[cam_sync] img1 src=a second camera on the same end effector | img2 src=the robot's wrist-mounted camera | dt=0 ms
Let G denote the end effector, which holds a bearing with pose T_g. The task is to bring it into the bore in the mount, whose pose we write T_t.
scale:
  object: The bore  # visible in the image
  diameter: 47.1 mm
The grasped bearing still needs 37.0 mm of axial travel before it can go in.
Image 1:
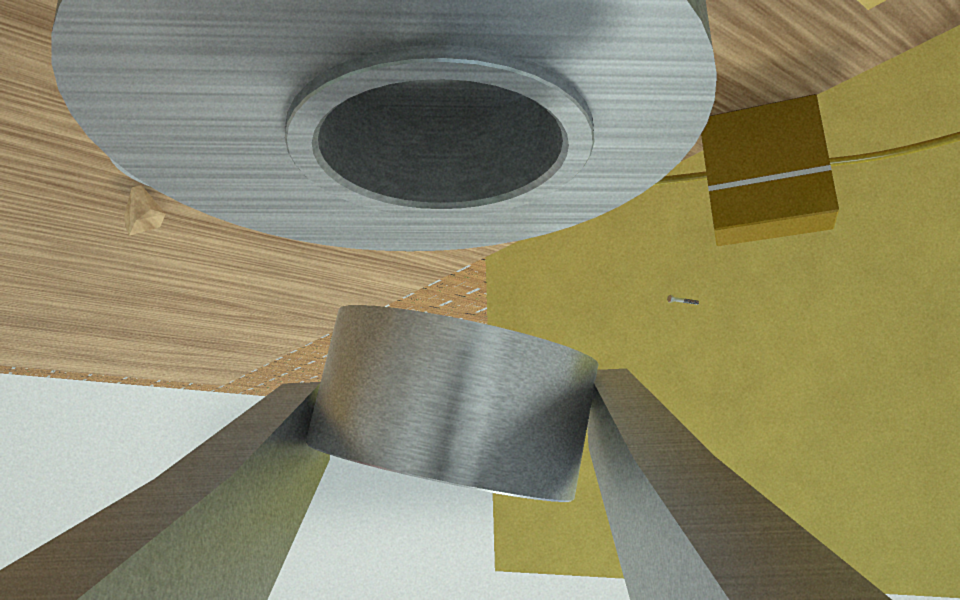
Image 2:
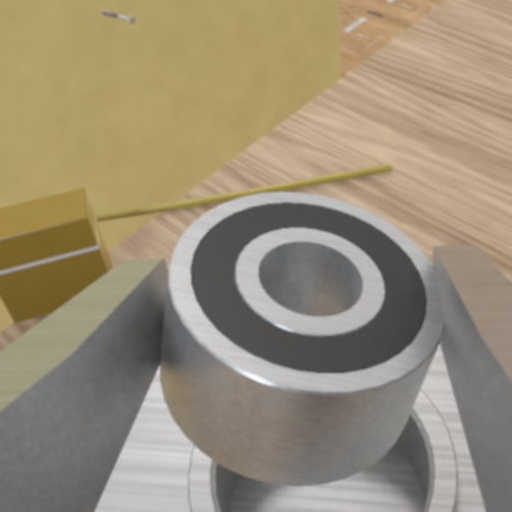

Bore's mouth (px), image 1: [441, 155]
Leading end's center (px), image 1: [468, 339]
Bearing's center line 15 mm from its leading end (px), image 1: [450, 422]
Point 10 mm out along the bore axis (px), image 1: [442, 202]
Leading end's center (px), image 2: [288, 367]
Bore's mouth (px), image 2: [322, 462]
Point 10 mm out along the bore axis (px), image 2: [319, 440]
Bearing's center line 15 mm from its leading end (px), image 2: [302, 311]
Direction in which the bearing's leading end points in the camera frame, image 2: [-0.19, 0.80, 0.57]
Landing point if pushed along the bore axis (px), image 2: [302, 462]
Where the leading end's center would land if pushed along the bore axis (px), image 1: [464, 154]
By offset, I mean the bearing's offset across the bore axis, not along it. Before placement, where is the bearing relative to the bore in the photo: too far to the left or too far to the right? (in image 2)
It's too far to the left.
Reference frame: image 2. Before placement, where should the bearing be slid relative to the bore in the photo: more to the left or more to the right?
It should be slid more to the right.
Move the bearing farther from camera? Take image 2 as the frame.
No
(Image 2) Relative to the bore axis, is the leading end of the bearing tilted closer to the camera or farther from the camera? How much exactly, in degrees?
5 deg closer
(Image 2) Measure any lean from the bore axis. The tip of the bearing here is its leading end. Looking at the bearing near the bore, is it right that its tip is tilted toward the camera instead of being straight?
Yes
